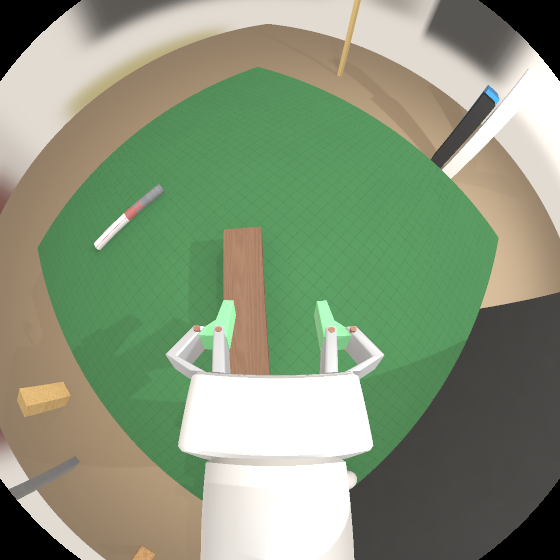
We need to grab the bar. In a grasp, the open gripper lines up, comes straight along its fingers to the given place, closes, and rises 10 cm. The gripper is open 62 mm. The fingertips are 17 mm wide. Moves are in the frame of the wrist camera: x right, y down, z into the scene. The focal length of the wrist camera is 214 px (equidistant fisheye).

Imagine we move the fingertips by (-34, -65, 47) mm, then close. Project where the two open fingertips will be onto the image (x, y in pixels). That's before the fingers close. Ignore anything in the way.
(212, 237) and (272, 236)

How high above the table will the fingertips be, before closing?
49 mm

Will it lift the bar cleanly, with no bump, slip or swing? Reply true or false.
false
